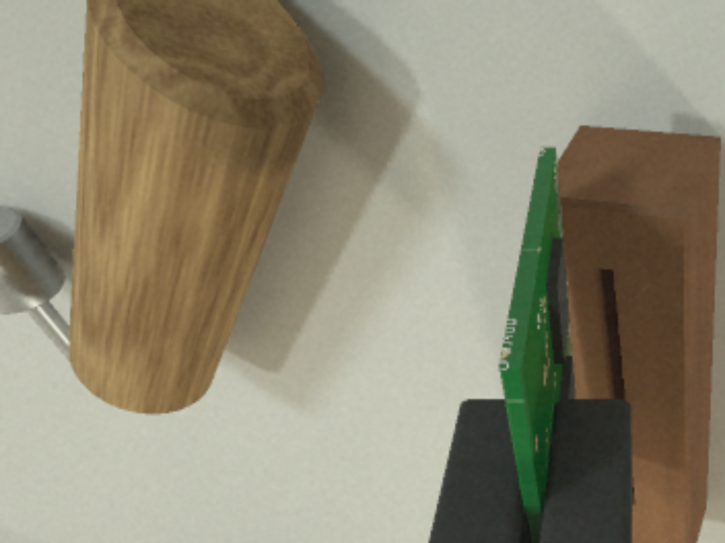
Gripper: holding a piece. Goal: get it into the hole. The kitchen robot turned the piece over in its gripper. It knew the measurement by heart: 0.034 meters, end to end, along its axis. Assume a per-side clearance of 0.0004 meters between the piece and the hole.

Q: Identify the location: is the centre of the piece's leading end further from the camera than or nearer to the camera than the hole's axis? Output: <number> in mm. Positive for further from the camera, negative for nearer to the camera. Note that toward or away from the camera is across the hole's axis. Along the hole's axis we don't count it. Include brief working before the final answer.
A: Leading end at (564, 330), hole at (618, 407)
Gap along the axis ≈ 2.1 mm
Pushed straight in, it lands at (569, 319)
Its miss has a component of 59.5 px nearer to the camera
Scale that way ≈ 5.22 px/mm
Offset = 59.5 / 5.22 = 11.4 mm
So: -11.4
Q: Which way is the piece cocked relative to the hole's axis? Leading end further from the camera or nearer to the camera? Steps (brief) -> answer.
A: If it were straight, the piece would be seen about 46° from end-on
It's seen about 37° from end-on
Its rear end leans 46 - 37 = 9° nearer to the camera, so its leading end points further from the camera
So: Further
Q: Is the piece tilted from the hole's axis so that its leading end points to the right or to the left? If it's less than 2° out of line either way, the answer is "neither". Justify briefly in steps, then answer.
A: Leading end at (564, 330)
10 mm back along its center line: (558, 384)
If it were straight, that would be at (536, 387)
The difference has a component of 19.8 px to the right
At about 8.9 px/mm, that's 19.8 / 8.9 = 2.2 mm
Its rear end leans asin(2.2 / 10) = 13° that way, so its leading end points to the left
So: Left
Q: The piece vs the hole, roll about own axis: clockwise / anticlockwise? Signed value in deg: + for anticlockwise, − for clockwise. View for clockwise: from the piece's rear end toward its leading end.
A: -3
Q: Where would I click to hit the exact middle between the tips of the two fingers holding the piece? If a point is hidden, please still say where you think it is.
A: (552, 454)
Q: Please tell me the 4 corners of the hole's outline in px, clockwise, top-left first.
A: (593, 267), (613, 270), (635, 504), (621, 502)
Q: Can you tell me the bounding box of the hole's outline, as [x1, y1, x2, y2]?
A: [593, 267, 635, 504]
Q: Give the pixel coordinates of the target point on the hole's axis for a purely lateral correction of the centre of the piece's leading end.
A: (614, 418)
